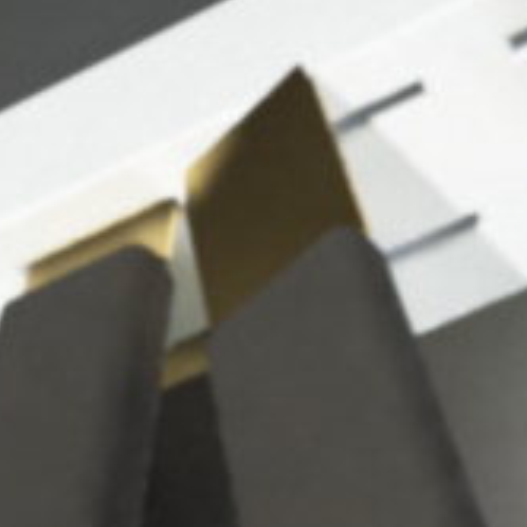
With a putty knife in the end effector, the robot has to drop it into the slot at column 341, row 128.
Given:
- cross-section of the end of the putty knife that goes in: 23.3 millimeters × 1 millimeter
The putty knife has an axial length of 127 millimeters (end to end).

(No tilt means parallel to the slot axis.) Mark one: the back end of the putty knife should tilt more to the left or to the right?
left
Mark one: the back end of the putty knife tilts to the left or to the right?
right
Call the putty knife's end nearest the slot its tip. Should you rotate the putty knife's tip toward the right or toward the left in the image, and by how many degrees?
Toward the right, 10°
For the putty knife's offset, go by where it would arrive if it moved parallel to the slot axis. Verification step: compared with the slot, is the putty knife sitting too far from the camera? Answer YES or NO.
NO
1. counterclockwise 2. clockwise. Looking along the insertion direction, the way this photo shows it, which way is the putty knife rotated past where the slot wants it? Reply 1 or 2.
1
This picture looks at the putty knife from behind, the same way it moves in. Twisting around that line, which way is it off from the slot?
Counterclockwise.
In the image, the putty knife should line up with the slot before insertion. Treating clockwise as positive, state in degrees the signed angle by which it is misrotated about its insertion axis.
-16°
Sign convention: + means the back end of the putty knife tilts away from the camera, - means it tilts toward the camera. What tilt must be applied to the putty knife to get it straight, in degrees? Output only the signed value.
-8
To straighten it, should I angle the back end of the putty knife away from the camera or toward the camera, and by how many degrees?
Toward the camera, 8 degrees
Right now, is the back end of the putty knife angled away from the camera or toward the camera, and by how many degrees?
Away from the camera, 8 degrees
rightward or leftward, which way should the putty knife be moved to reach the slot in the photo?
rightward
